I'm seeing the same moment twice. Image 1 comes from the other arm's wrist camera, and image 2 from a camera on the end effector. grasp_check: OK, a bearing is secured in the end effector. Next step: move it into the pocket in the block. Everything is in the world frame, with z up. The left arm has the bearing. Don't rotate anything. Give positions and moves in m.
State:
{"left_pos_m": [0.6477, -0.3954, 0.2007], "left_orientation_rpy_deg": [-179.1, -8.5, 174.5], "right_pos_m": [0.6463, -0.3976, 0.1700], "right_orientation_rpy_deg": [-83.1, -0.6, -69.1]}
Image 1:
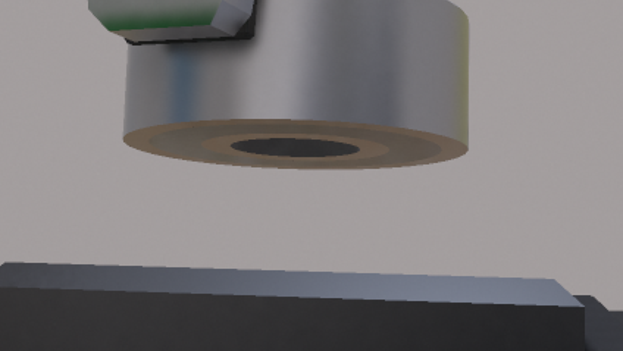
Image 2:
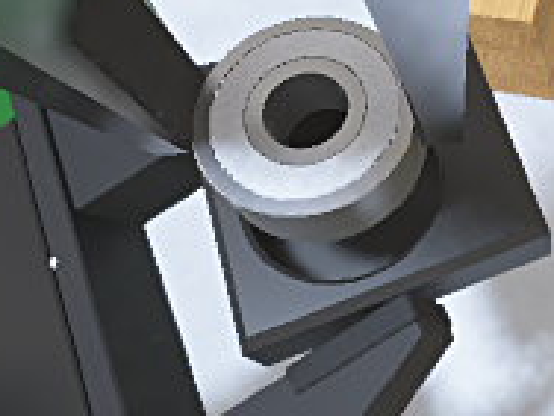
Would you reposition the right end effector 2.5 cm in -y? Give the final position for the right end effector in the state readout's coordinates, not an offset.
[0.6463, -0.4226, 0.1700]
